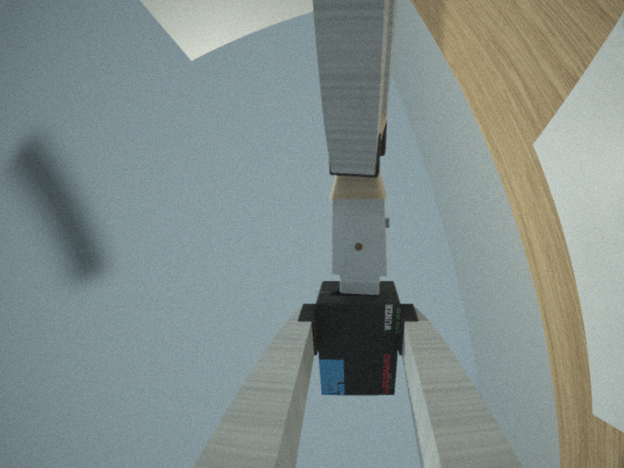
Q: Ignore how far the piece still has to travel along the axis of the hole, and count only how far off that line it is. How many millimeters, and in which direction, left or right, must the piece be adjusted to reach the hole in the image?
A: 5.4 mm, left

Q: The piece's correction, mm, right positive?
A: -5.4 mm

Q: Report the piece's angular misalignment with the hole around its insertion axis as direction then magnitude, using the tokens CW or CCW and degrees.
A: CW 9

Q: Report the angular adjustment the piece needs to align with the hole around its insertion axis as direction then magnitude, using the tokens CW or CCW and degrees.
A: CCW 9

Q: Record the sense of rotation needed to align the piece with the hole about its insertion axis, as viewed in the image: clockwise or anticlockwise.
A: anticlockwise
